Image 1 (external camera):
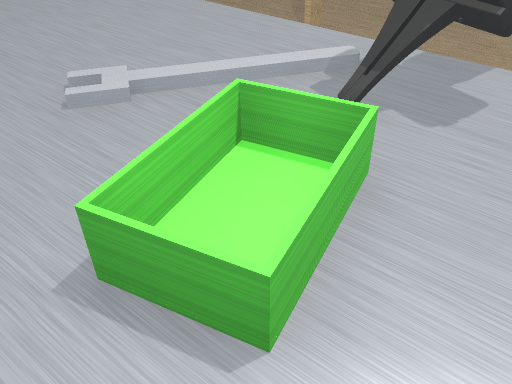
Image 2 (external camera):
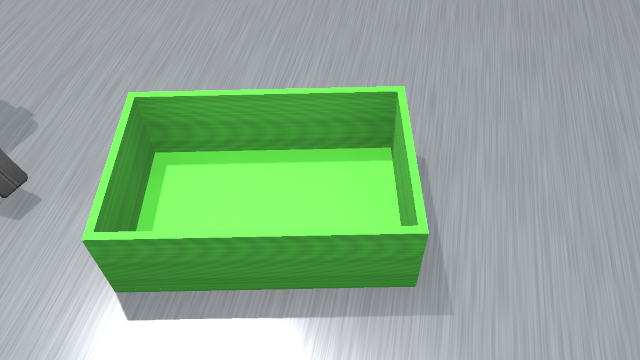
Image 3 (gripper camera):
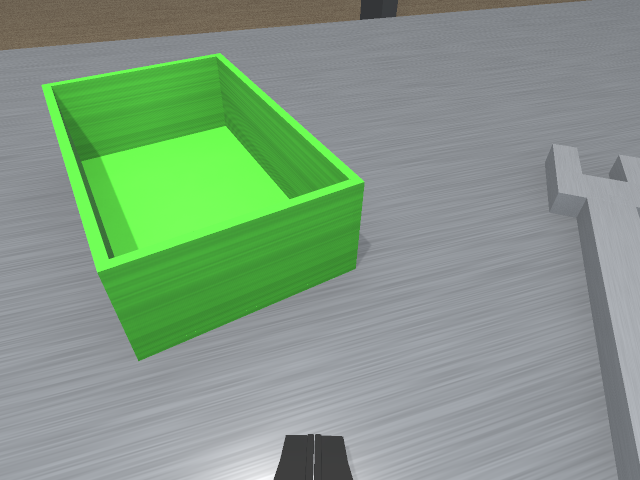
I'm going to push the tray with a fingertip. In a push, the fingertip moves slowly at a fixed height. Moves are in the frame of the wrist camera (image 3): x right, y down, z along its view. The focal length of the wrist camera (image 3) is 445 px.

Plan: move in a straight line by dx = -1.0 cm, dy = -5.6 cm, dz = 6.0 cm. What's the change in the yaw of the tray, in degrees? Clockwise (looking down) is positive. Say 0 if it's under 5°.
-6

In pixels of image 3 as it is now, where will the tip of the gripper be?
[293, 245]

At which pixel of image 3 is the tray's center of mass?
[191, 182]

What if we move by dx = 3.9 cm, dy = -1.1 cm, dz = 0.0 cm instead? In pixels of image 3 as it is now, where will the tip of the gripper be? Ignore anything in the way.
[452, 405]

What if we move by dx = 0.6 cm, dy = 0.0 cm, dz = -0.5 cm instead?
[334, 452]
